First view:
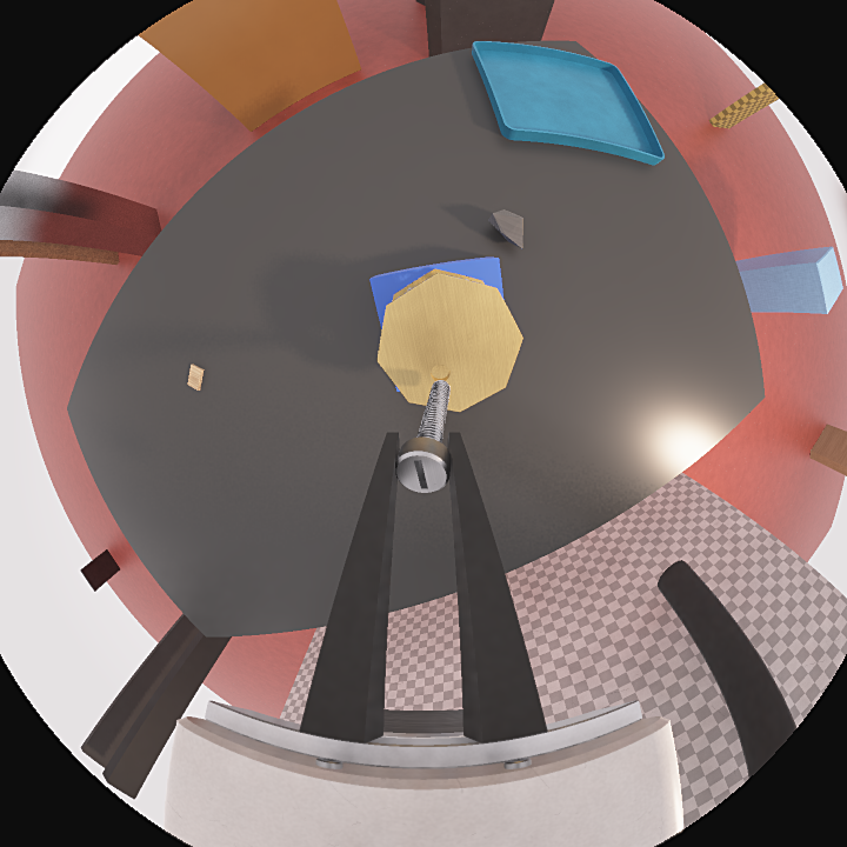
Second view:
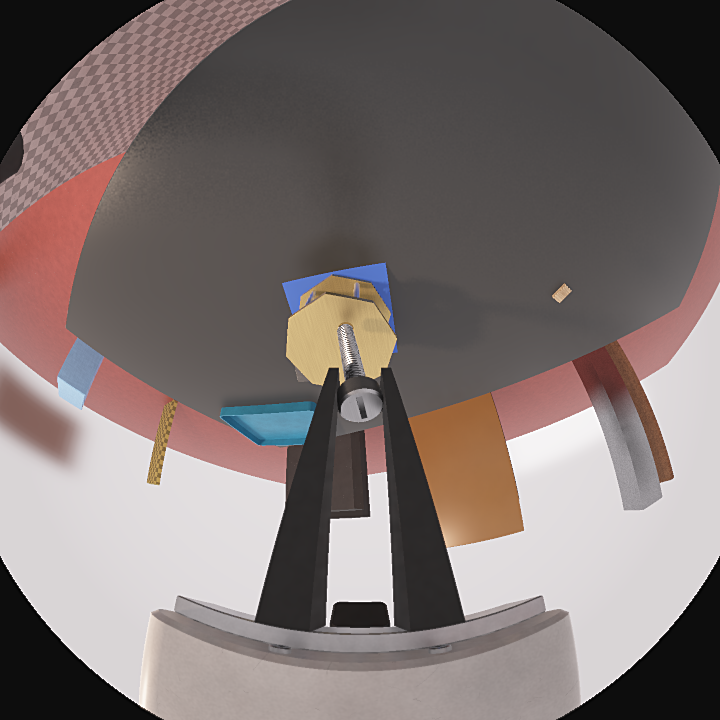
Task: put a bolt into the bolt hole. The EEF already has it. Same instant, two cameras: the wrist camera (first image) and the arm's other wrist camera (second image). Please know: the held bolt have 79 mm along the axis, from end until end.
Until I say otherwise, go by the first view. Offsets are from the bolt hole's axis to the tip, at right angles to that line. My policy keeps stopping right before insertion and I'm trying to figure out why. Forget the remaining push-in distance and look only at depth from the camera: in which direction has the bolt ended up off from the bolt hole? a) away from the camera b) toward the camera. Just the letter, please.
a
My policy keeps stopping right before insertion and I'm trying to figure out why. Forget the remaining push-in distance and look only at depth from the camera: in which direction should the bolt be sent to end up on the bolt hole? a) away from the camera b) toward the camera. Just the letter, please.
b
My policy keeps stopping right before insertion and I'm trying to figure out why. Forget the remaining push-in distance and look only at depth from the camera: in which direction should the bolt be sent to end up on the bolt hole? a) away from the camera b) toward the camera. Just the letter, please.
b
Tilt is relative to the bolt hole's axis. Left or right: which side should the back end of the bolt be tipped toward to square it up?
Right
